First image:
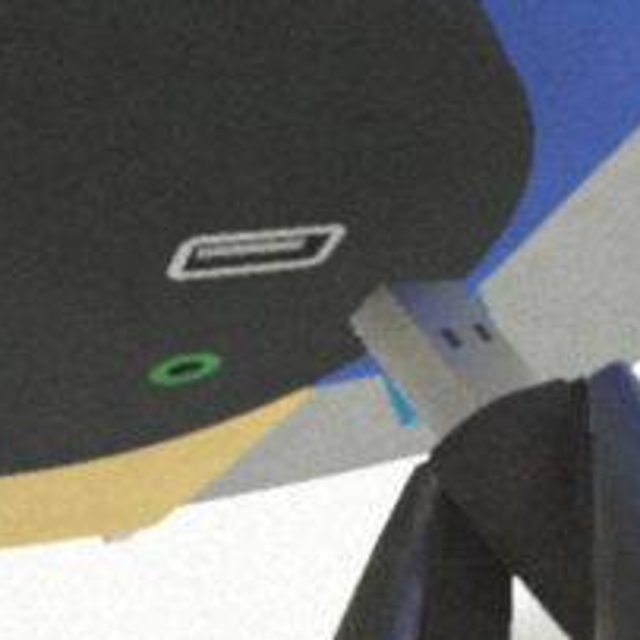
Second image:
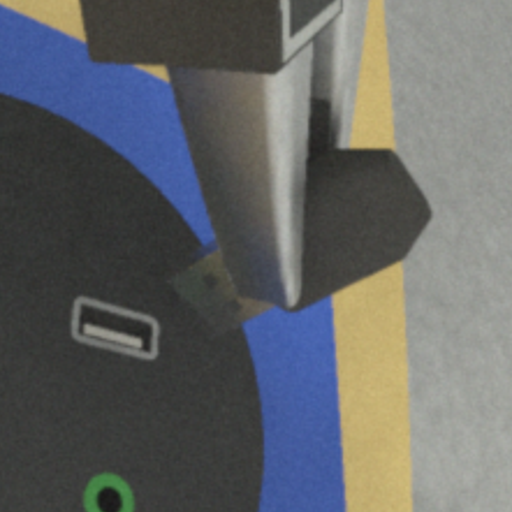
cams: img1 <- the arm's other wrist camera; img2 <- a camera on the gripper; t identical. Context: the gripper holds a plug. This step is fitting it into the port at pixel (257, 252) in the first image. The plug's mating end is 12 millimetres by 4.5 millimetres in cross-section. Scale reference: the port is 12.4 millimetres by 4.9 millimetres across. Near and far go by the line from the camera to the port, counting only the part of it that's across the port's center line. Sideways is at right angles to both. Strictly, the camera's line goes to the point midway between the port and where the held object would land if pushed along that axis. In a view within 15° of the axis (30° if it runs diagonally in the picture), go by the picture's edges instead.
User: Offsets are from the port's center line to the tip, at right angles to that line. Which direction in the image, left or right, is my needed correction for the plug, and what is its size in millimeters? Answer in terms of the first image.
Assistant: Left, 10.0 mm
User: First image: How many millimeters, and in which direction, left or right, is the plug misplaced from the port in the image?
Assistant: 10.0 mm, right
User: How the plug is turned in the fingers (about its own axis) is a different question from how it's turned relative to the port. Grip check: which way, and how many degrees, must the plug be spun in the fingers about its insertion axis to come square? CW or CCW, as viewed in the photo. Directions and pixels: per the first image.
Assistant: CW 5.3°
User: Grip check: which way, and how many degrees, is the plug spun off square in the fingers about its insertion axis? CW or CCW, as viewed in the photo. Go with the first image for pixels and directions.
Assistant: CCW 5.3°
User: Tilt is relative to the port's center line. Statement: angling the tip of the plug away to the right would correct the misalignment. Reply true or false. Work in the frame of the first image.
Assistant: true
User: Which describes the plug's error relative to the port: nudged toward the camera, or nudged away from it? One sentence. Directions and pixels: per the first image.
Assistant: It's nudged away from the camera.
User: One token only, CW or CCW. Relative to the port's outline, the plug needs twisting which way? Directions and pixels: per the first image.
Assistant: CCW
